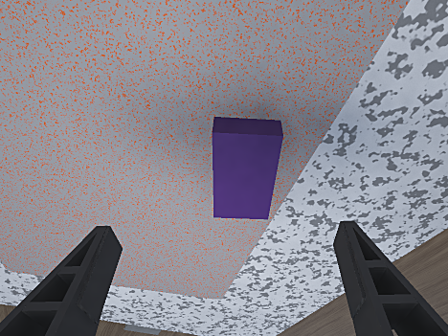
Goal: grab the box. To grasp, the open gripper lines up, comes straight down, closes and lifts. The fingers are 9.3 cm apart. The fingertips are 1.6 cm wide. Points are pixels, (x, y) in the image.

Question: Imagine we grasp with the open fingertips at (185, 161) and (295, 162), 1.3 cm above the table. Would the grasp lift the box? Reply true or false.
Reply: true
